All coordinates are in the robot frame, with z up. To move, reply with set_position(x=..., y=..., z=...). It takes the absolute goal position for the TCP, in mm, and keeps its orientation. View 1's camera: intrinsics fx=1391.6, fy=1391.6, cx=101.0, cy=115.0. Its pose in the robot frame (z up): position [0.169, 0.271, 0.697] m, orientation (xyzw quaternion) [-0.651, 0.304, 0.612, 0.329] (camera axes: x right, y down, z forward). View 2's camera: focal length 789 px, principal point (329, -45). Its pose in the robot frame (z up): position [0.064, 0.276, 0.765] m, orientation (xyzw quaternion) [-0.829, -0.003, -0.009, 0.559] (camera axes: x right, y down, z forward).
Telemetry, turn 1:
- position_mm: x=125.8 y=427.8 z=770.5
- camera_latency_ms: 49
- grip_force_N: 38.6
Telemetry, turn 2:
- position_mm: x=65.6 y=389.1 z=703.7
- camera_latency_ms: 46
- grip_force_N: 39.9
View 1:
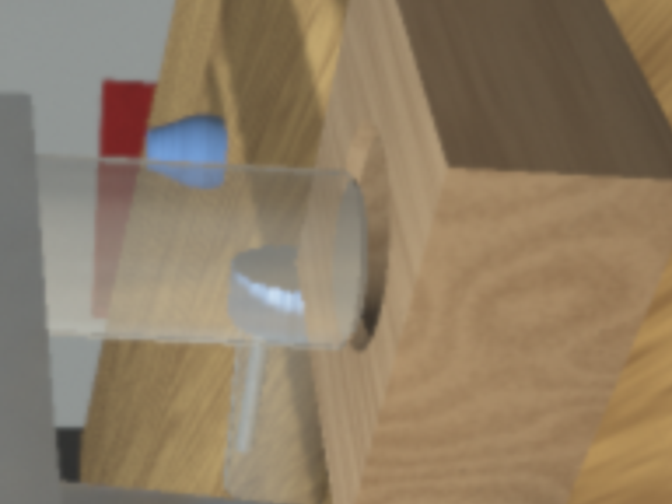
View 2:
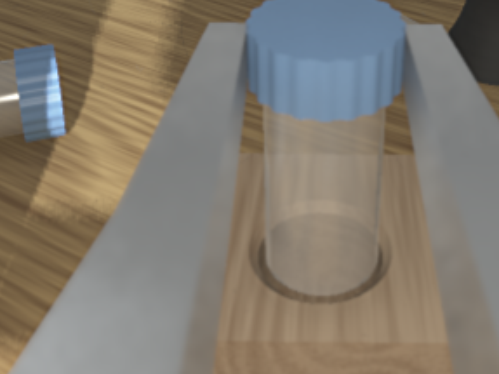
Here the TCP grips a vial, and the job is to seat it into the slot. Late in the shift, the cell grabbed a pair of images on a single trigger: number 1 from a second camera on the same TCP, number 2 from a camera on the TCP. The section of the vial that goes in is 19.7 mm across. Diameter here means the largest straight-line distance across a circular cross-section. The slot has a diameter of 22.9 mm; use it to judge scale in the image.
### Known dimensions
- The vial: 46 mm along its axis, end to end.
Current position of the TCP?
x=65.6 y=389.1 z=703.7
